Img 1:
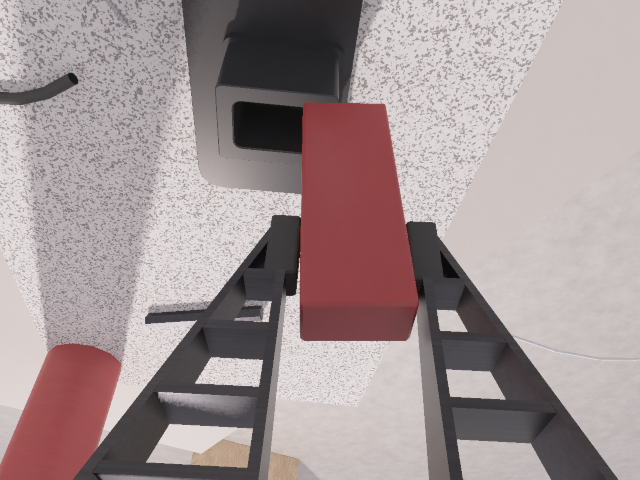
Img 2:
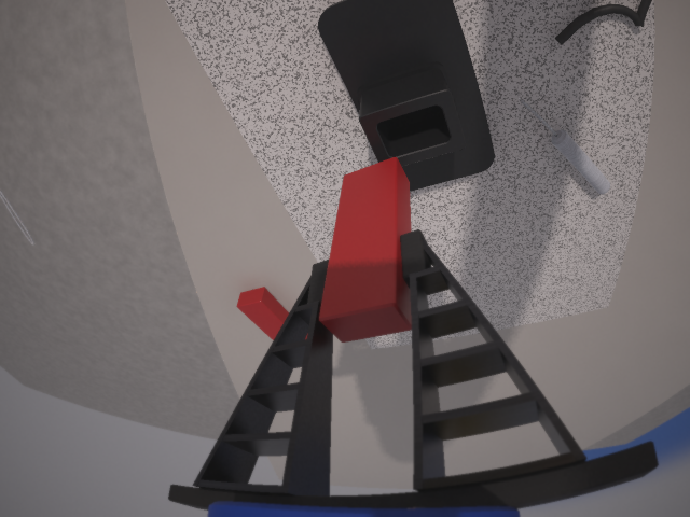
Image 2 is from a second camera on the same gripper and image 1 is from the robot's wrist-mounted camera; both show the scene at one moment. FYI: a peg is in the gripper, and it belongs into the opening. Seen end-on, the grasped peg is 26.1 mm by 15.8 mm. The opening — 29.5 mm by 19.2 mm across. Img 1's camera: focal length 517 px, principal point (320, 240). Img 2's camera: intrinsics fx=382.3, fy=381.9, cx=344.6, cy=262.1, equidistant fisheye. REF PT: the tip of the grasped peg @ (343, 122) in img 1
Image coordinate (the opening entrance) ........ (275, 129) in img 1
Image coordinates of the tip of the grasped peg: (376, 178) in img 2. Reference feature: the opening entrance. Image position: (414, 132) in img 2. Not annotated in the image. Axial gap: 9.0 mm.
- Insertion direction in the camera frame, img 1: [0.03, -0.74, 0.67]
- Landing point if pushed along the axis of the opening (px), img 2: (376, 167)
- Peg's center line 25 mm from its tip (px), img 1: (346, 173)

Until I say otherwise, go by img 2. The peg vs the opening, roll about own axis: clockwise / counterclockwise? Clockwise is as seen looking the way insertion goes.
Counterclockwise

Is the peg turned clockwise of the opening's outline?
No.
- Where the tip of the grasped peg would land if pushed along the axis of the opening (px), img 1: (343, 106)
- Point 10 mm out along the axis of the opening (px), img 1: (273, 146)
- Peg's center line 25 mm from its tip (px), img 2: (374, 215)
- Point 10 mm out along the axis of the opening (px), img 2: (416, 144)
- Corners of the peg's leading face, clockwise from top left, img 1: (305, 103), (383, 104), (378, 140), (305, 140)
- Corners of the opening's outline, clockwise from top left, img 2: (375, 124), (440, 104), (452, 141), (390, 159)

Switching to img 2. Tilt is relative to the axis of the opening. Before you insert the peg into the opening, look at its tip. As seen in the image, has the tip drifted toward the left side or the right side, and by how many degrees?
The right side, 2 degrees

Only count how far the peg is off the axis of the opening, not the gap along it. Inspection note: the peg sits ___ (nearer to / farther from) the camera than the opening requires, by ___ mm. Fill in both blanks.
Farther from, 17.2 mm

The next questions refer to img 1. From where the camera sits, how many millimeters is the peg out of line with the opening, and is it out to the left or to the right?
22.5 mm, to the right

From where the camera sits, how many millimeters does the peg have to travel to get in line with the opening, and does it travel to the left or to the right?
22.5 mm, to the left
